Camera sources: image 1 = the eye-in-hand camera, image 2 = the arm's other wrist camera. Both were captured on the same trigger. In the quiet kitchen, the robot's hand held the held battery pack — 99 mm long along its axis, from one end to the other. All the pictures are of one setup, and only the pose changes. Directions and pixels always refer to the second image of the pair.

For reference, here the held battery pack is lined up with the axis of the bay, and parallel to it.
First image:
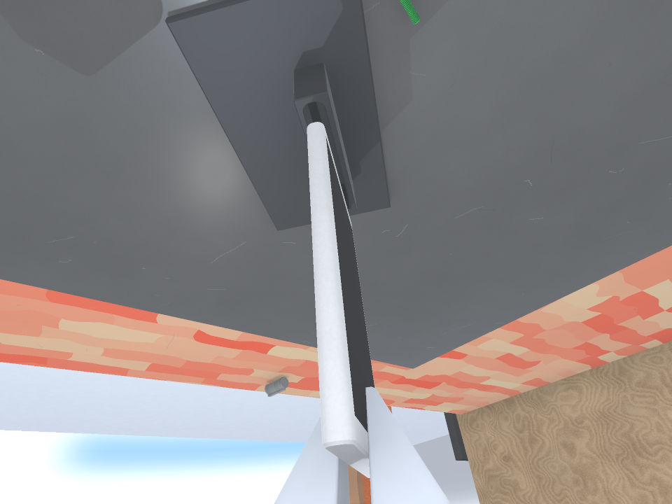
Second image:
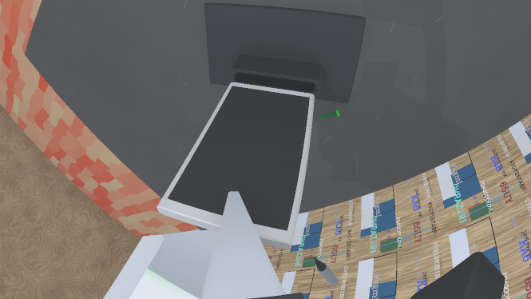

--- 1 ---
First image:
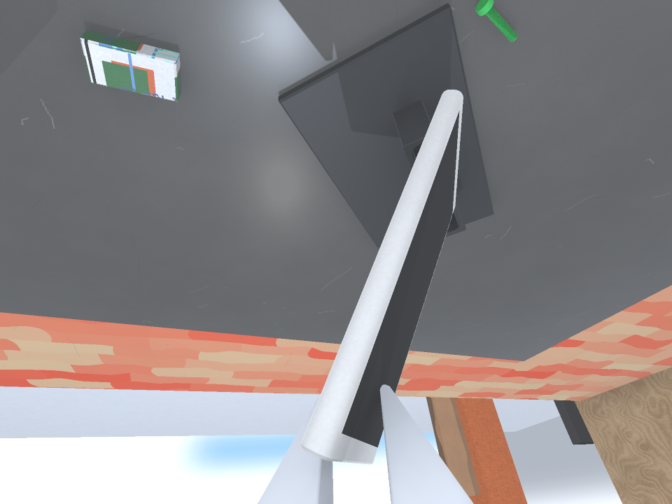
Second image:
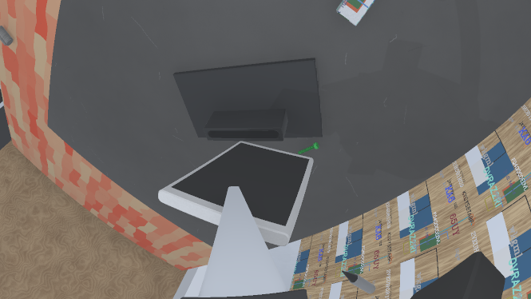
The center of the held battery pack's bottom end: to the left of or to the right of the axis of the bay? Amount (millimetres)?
Right, 27.4 mm
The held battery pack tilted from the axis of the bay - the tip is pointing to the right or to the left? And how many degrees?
Right, 10°
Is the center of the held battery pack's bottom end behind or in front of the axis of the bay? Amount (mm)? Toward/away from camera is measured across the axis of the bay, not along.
In front, 4.2 mm
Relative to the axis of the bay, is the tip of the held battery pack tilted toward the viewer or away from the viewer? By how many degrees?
Away, 28°
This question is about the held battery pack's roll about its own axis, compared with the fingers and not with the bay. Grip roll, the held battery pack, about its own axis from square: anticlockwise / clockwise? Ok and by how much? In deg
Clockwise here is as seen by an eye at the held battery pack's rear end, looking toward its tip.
Anticlockwise, 2°

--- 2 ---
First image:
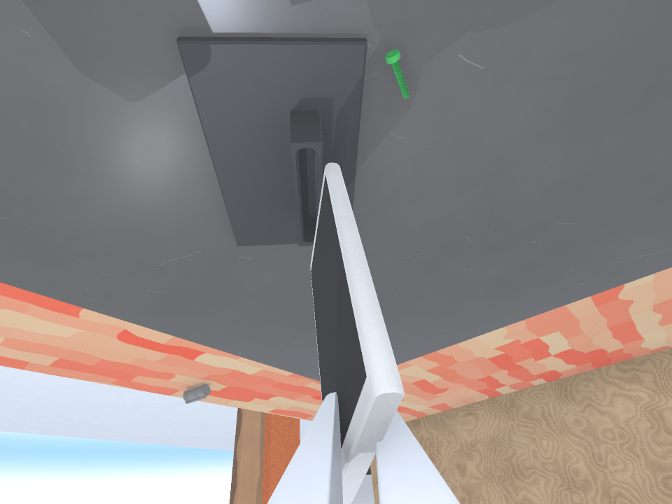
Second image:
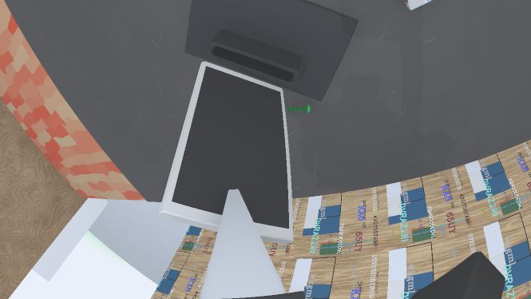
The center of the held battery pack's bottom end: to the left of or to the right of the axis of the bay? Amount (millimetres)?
Left, 1.6 mm
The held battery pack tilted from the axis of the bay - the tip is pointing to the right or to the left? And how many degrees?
Left, 14°
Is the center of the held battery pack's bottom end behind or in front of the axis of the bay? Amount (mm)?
Behind, 6.6 mm
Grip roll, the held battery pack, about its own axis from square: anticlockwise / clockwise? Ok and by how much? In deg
Clockwise, 22°

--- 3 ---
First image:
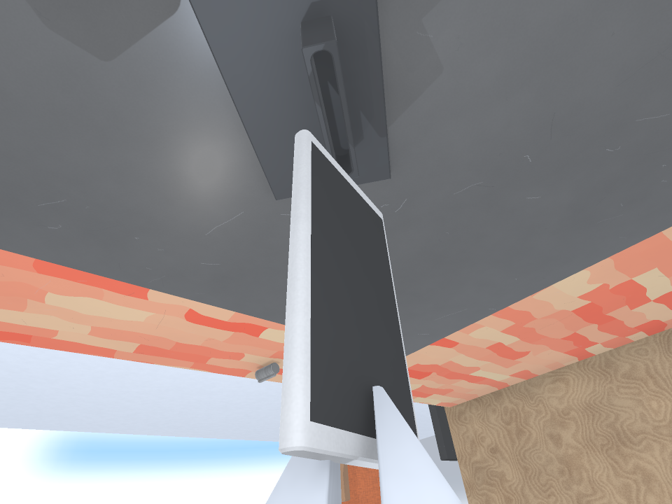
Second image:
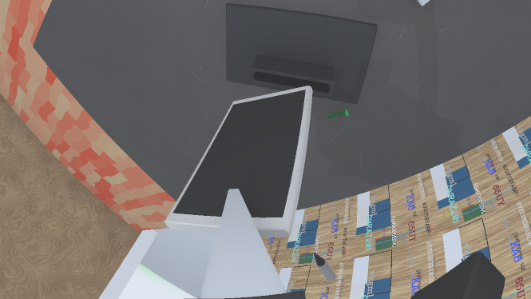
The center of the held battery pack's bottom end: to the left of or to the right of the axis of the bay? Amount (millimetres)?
Left, 11.1 mm
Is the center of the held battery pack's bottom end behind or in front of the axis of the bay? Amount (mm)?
Behind, 0.8 mm
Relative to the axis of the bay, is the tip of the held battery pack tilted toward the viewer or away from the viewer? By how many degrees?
Away, 2°
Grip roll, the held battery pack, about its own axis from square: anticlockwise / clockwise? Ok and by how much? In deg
Anticlockwise, 23°
